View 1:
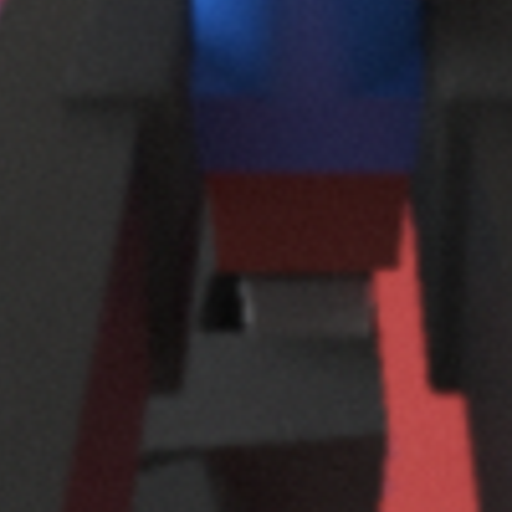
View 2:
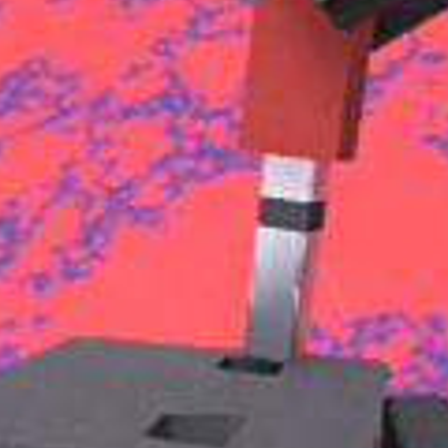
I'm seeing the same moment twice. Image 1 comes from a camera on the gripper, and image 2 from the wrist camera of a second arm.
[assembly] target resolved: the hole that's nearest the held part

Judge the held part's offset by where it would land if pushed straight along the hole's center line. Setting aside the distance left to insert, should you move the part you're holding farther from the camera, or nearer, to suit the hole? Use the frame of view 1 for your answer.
Farther
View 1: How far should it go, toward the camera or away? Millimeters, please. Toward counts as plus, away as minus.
-2 mm
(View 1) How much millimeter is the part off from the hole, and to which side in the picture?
4 mm to the right
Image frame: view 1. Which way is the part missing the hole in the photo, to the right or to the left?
It's missing it to the right.
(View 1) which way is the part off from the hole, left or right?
right
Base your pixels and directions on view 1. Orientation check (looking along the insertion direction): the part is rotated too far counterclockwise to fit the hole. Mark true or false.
False
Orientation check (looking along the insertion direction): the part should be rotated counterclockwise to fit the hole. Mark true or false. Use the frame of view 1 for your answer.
True
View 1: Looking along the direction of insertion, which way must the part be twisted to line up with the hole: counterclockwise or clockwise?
counterclockwise
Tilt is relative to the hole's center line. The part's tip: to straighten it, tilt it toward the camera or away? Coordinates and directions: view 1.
Toward, by 3°.
